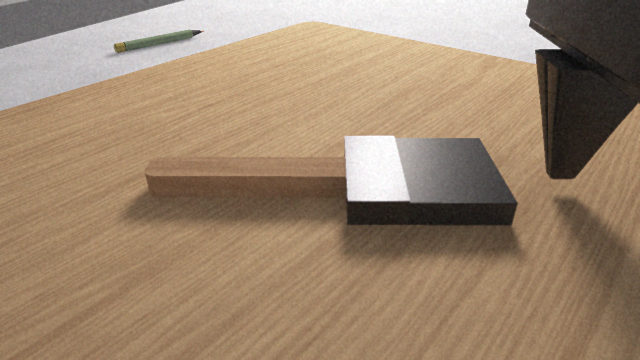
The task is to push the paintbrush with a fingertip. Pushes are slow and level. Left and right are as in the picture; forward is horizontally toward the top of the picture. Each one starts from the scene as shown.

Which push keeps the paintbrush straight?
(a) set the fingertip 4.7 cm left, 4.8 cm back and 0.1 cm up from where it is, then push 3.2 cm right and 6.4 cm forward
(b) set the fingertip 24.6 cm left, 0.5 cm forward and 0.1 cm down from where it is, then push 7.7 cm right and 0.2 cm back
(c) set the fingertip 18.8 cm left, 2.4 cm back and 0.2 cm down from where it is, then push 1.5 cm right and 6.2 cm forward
(b)

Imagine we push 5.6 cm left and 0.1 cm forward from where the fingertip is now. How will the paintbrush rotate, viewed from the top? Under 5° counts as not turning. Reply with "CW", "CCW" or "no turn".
no turn

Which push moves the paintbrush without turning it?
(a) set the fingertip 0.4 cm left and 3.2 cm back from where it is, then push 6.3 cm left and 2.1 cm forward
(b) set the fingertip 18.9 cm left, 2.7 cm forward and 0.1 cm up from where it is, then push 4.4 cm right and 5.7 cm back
(a)

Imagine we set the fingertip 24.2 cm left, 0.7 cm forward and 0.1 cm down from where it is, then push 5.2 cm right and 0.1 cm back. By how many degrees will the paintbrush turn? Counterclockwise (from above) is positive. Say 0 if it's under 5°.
0

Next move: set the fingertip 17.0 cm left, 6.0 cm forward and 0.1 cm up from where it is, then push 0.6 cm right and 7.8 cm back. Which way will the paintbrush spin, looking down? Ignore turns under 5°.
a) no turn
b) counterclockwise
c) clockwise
b

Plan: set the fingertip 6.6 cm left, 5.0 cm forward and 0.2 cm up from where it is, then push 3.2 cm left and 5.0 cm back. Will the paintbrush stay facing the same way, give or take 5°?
Yes

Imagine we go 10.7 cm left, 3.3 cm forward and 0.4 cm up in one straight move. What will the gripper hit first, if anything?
The paintbrush

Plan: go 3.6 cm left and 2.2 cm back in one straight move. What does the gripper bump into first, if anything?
The paintbrush

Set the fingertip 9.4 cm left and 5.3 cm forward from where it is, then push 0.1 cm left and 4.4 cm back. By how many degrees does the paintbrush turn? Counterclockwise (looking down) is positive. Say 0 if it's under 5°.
0

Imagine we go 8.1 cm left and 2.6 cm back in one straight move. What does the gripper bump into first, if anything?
The paintbrush
